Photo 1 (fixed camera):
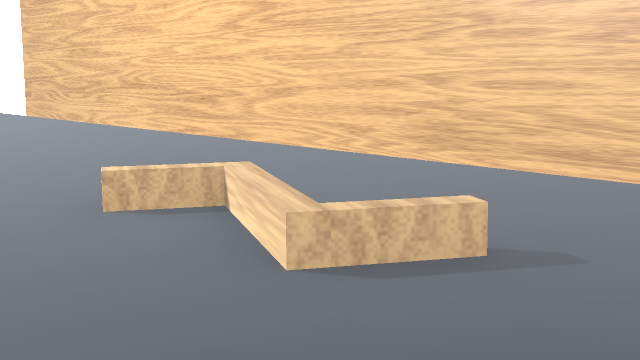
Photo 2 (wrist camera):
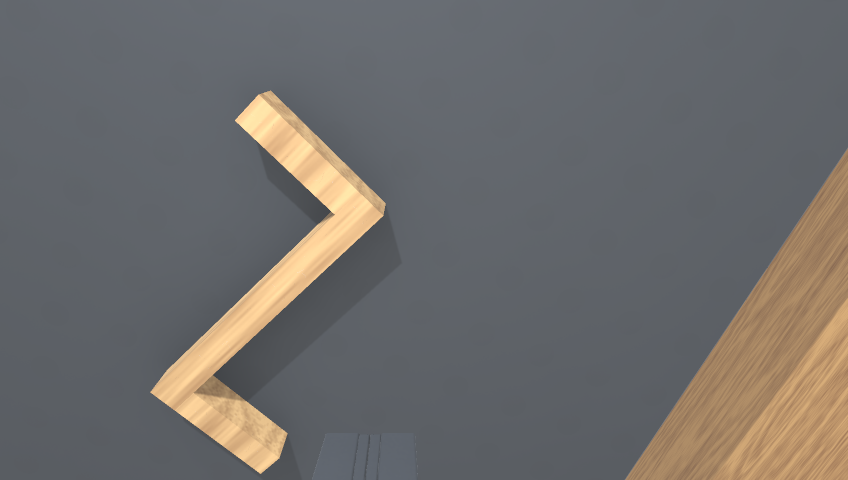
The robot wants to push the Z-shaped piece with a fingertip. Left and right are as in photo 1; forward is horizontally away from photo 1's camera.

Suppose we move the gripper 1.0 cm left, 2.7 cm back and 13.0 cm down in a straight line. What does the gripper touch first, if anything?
The Z-shaped piece
